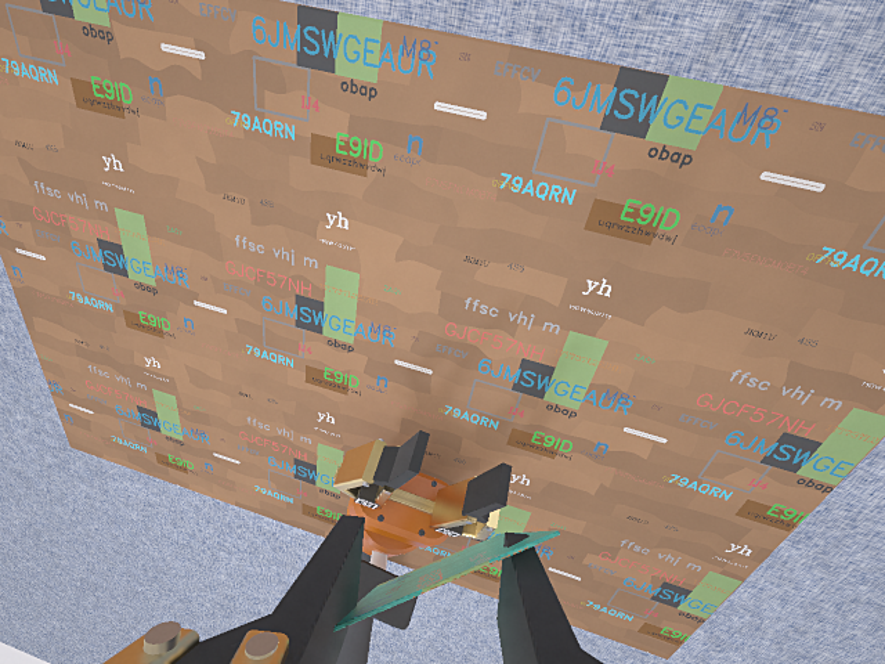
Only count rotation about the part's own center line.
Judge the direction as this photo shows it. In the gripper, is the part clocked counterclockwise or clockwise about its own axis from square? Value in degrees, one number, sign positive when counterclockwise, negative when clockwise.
25.4
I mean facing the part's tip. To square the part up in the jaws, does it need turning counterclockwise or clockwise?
counterclockwise
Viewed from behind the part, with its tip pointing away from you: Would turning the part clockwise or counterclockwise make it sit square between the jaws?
clockwise
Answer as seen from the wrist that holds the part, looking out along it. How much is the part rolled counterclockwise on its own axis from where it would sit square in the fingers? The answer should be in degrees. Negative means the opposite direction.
25.4
